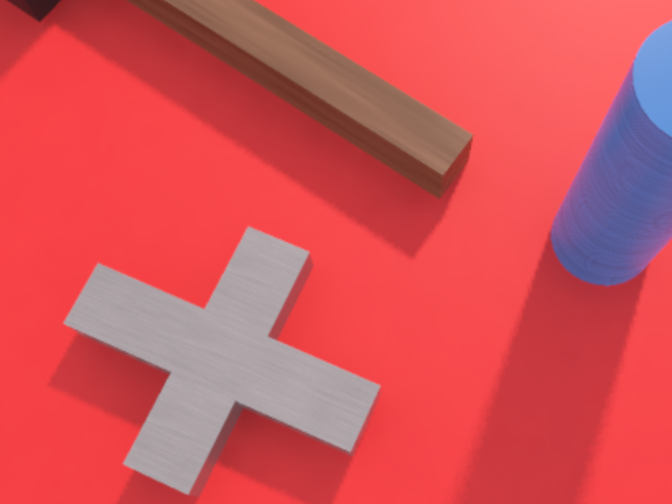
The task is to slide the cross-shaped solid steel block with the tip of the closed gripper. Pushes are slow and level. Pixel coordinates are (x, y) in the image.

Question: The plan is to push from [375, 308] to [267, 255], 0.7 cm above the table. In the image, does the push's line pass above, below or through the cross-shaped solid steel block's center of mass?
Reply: Above it

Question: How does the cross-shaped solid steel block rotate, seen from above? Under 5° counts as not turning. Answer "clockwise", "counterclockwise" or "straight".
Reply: counterclockwise
